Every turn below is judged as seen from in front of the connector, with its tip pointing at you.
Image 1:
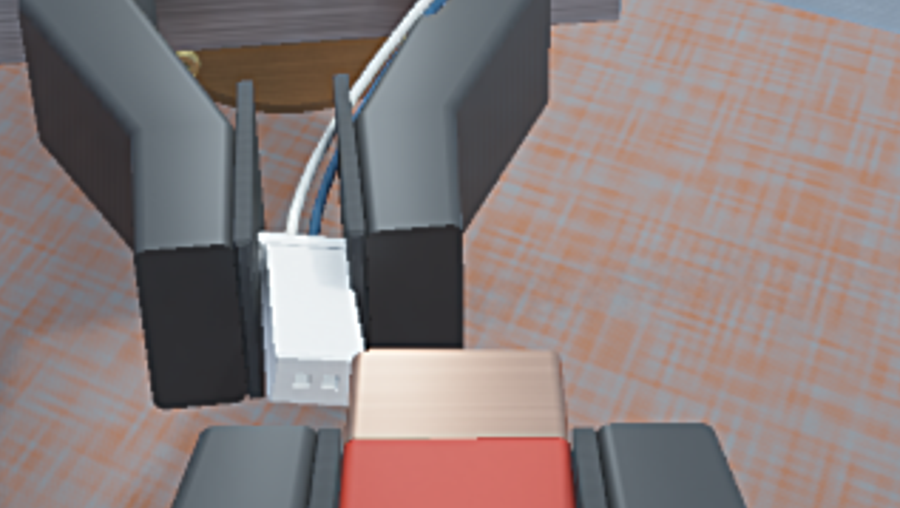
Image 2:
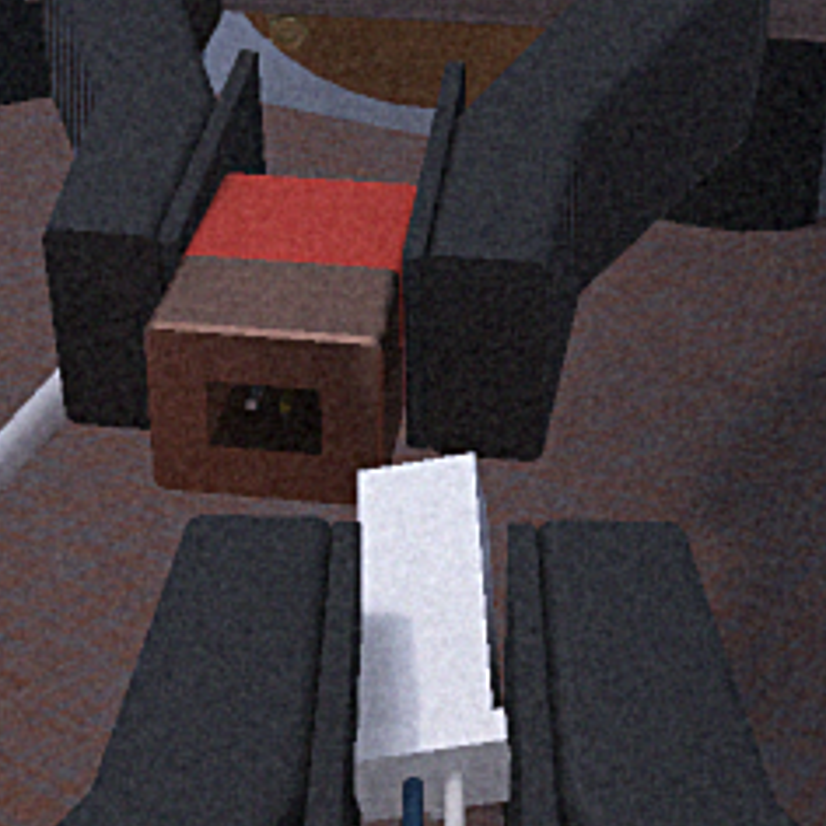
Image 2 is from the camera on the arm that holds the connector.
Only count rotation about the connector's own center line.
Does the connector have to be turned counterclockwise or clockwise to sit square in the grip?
Counterclockwise
